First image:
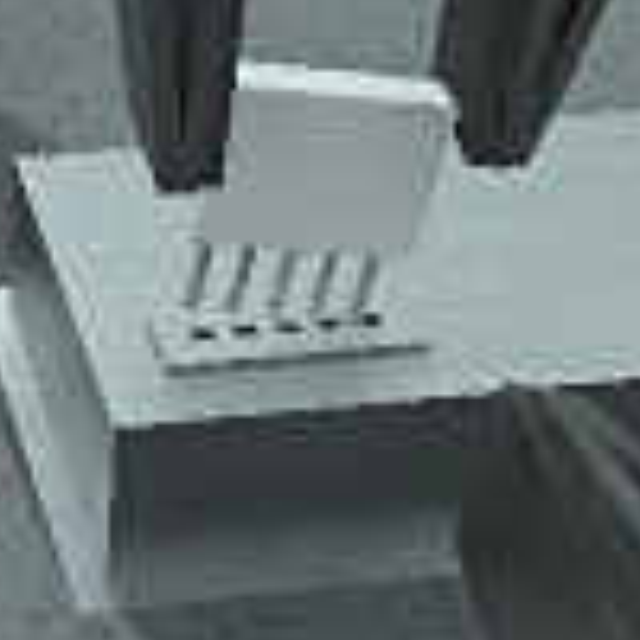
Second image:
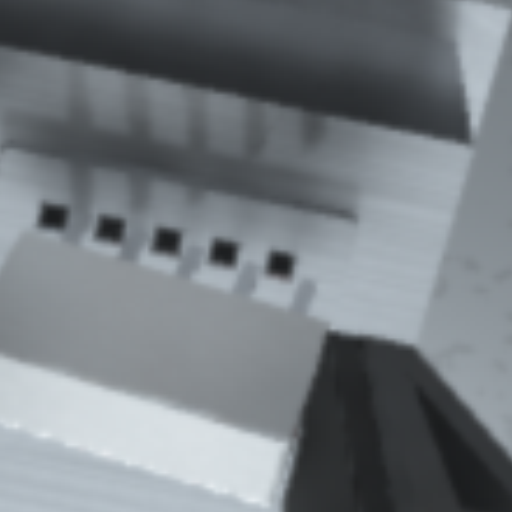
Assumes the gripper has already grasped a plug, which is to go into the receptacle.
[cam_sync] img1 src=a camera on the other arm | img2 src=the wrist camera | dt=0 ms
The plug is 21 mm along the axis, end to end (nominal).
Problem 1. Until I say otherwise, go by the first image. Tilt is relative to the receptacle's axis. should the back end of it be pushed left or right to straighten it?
left

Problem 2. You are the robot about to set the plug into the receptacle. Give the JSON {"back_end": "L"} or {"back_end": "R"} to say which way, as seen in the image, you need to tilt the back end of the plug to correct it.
{"back_end": "L"}

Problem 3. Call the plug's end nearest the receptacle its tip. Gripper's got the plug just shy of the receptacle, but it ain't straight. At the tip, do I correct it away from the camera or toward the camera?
Away

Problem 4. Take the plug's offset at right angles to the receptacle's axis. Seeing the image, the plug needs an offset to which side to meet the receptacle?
The right

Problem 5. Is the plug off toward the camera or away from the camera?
toward the camera

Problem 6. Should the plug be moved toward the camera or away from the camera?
away from the camera

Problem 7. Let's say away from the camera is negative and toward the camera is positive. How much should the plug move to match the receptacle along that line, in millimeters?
-1.0 mm
